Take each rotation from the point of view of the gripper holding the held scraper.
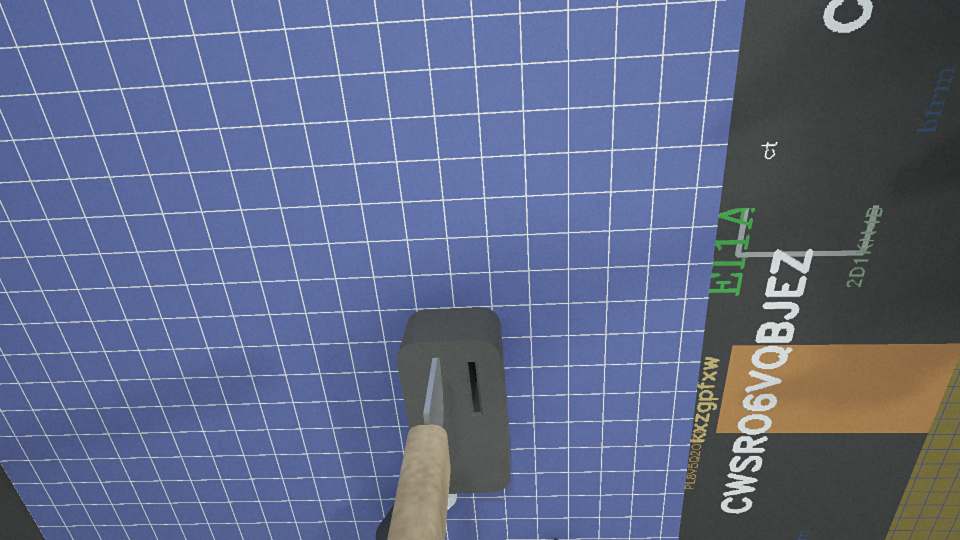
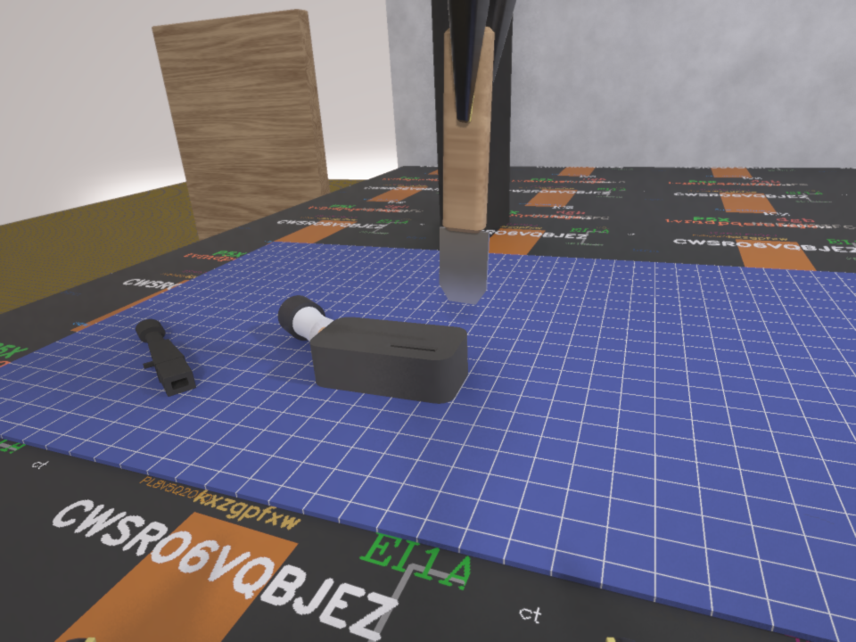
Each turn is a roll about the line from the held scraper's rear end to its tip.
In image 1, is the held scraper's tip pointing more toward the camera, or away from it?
away
